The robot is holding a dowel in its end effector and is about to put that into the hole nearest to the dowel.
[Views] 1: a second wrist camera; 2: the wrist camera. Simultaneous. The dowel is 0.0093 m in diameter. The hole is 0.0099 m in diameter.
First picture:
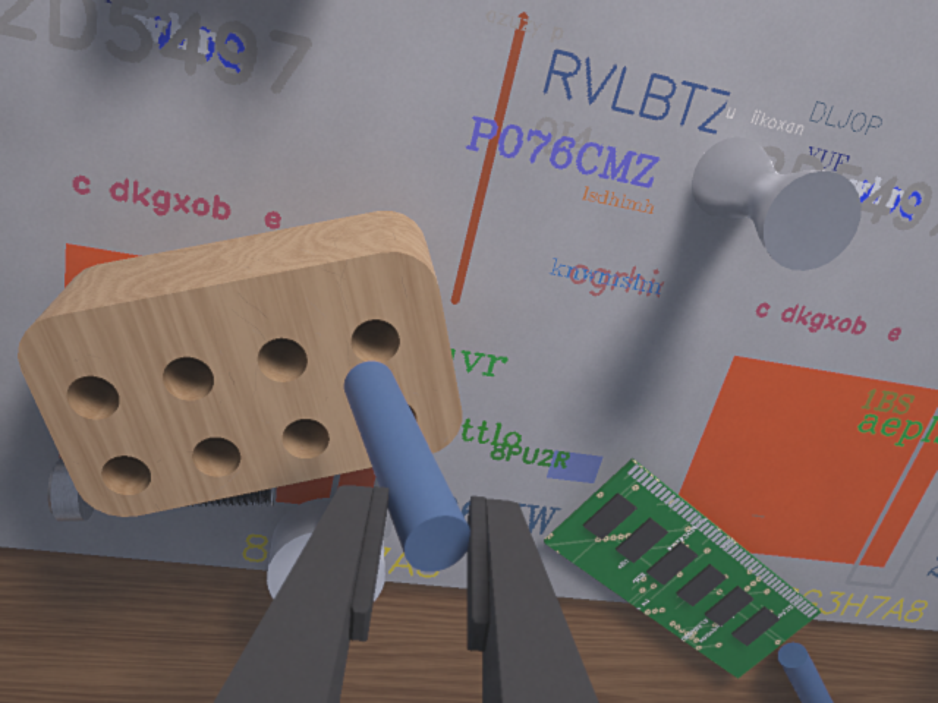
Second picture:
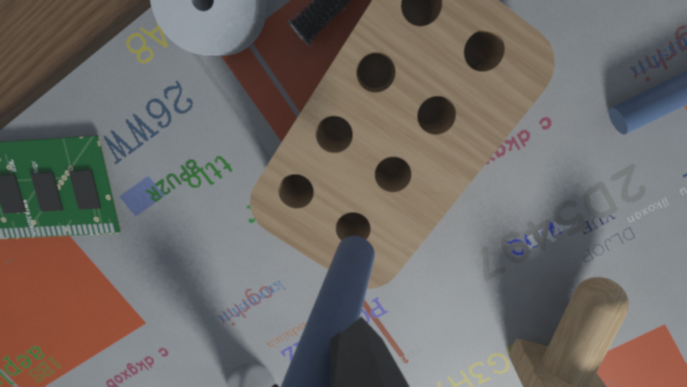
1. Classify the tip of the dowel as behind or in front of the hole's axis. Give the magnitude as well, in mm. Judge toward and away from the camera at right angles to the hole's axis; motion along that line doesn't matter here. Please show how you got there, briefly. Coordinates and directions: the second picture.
The second picture: tip at (355,253), hole at (353,228)
The first picture: tip at (369,383), hole at (375,341)
Let g be the gap along the axis, d the offset away from the second picture's camera, and s the offset to the right in the second picture
s ≈ 1.2 mm
In the second picture it looks 5.7 mm out along the axis: 0.36 g + 0.93 d - 0.01 s = 5.7
In the first picture it looks 7.6 mm out along the axis: 0.42 g - 0.57 d - 0.71 s = 7.6
Solving: g = 18.7 mm, d = -1.1 mm
So: in front, 1.1 mm
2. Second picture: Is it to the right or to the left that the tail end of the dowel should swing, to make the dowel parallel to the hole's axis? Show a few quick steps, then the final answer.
Tip at (355,253)
30 mm back along its center line: (327,339)
If it were straight, that would be at (350,324)
The difference has a component of 22.0 px to the left
At about 5.67 px/mm, that's 22.0 / 5.67 = 3.9 mm
Its tail end leans asin(3.9 / 30) = 7° that way, so its tip points to the right
So: right
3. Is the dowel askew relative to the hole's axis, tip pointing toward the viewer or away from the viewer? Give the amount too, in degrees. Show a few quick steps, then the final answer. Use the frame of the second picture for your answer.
Tip at (355,253)
30 mm back along its center line: (327,339)
If it were straight, that would be at (350,324)
The difference has a component of 18.2 px away from the viewer
At about 4.91 px/mm, that's 18.2 / 4.91 = 3.7 mm
Its tail end leans asin(3.7 / 30) = 7° that way, so its tip points toward the viewer
So: toward, 7°
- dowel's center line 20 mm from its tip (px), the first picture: (394,441)
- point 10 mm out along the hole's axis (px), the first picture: (377,363)
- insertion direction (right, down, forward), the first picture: [-0.13, -0.43, 0.89]
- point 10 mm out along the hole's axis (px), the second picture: (351,242)
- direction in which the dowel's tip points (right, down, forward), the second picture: [0.19, -0.39, 0.90]
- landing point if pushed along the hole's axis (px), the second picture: (357,225)
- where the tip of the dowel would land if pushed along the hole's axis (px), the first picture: (367,341)
